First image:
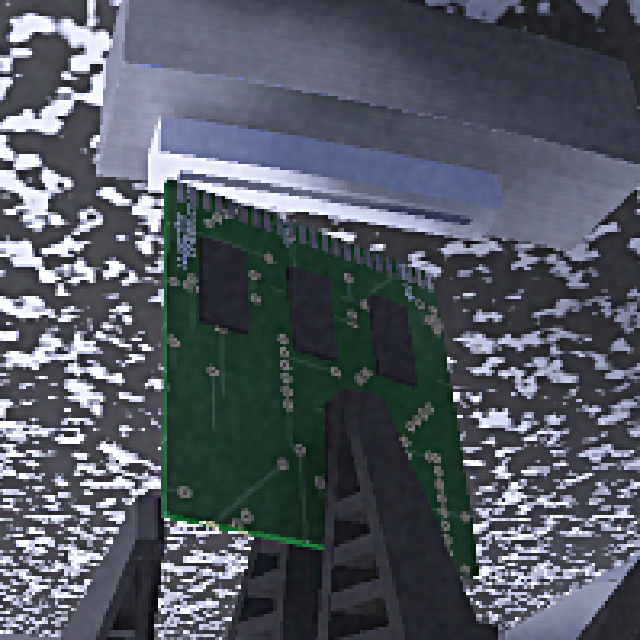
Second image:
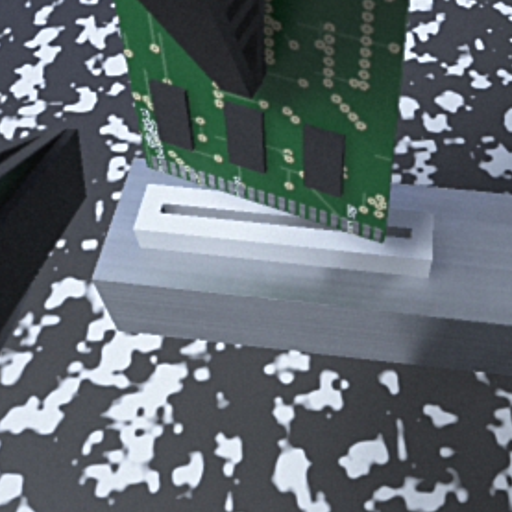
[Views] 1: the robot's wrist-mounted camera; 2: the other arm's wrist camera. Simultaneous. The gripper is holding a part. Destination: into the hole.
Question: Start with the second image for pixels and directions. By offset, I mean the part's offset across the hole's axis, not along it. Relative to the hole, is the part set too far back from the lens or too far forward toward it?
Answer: Too far back from the lens, 0.8 mm.
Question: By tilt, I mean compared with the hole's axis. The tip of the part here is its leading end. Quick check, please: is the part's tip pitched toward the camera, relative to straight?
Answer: Yes
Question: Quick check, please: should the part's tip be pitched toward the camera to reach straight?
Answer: No
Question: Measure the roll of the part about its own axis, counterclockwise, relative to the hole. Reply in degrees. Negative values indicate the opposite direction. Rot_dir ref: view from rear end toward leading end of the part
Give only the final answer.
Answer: -15
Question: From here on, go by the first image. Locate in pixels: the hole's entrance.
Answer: x=330, y=197
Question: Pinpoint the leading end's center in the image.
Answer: x=307, y=229
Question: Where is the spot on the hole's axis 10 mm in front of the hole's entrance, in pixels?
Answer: x=334, y=252
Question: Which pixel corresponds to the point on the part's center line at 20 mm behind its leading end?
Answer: x=317, y=338
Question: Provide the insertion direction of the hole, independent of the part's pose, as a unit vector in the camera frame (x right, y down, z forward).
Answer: [0.02, -0.94, 0.34]
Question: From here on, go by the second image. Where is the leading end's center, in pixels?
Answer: x=261, y=201
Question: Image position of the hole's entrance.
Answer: x=284, y=220
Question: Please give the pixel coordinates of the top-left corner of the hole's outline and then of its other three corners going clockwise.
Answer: x=162, y=203, x=411, y=228, x=411, y=238, x=159, y=212
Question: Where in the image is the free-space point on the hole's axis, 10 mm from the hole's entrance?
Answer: x=282, y=191
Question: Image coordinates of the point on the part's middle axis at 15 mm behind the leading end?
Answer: x=257, y=143
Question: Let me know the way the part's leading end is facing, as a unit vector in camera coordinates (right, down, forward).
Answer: [-0.02, 0.76, 0.65]
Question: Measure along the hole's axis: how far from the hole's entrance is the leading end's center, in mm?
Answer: 6.4 mm
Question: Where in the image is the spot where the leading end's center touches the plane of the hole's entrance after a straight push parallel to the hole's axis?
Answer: x=263, y=219
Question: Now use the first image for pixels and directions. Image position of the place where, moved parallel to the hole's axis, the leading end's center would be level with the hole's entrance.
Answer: x=305, y=194
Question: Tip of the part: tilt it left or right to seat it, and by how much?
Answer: Right by 3°
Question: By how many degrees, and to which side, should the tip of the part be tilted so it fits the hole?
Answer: 3° to the right
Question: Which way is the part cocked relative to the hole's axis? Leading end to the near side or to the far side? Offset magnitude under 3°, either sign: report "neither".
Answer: Far side
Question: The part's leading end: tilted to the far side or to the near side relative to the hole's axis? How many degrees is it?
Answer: 8° to the far side
